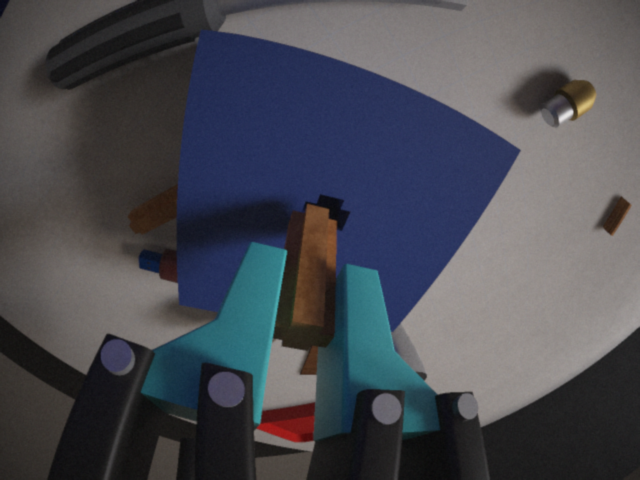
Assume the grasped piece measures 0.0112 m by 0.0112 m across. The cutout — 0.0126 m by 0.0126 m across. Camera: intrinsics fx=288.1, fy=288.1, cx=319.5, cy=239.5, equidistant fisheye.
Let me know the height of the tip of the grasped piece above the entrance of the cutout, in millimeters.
3.9 mm
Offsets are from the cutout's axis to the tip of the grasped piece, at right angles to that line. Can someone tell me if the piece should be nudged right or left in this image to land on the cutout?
It should be nudged right.
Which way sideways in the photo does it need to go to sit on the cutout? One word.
right
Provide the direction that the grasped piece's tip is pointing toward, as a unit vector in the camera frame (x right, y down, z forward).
[0.05, -0.70, 0.71]
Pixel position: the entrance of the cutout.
(324, 216)
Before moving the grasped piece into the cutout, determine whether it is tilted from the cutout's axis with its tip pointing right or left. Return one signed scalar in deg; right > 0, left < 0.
9
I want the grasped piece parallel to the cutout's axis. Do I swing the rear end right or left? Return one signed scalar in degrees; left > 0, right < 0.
-9
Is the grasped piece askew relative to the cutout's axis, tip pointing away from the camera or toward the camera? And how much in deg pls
toward, 4 degrees
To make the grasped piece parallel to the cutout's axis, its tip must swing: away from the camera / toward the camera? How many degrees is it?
away, 4 degrees
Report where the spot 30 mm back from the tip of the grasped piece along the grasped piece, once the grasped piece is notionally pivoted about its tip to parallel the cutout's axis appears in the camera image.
(324, 323)
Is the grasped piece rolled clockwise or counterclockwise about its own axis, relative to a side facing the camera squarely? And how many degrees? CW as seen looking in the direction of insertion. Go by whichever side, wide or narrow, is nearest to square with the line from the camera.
clockwise, 10 degrees
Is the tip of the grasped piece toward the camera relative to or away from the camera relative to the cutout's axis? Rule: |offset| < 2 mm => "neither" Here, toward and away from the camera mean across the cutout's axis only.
neither
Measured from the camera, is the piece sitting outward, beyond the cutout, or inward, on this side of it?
Inward
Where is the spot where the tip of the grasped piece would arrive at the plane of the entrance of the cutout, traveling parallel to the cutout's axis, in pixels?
(311, 214)
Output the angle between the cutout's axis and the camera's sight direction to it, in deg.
35 degrees
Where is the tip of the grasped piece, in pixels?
(312, 223)
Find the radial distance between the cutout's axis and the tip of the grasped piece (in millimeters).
3.7 mm
